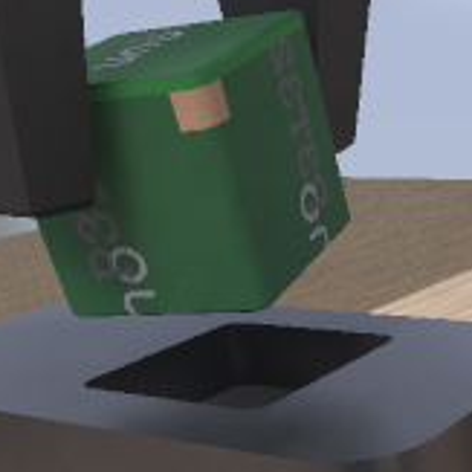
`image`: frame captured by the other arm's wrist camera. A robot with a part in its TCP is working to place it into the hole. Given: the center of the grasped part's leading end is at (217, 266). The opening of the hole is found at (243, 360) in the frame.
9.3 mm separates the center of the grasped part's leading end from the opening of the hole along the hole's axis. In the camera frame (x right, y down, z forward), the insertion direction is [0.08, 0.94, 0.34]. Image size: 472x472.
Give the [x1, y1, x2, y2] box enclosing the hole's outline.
[74, 321, 401, 411]
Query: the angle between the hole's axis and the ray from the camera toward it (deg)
73.6
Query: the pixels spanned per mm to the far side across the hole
2.6
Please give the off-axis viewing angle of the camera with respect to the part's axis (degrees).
70.2
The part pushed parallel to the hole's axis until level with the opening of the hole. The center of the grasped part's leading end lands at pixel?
(230, 345)
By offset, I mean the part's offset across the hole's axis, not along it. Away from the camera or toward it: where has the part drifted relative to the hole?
Away from it
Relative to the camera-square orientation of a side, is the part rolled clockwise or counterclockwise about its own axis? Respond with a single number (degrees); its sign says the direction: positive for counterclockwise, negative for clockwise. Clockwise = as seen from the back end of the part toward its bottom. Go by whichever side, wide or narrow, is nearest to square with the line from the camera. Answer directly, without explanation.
-34.1
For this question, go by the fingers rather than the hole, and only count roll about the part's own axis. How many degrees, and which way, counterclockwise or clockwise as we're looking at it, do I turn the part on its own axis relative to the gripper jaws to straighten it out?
19.1 degrees clockwise
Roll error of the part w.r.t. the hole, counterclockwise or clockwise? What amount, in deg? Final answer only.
11.6° counterclockwise
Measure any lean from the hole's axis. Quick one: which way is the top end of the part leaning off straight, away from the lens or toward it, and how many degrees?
Toward the lens, 8.6°
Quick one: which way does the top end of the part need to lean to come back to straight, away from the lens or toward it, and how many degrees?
Away from the lens, 8.6°
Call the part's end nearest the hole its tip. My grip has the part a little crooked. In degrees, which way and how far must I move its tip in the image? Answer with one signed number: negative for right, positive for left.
7.7°
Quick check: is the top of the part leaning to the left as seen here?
Yes.
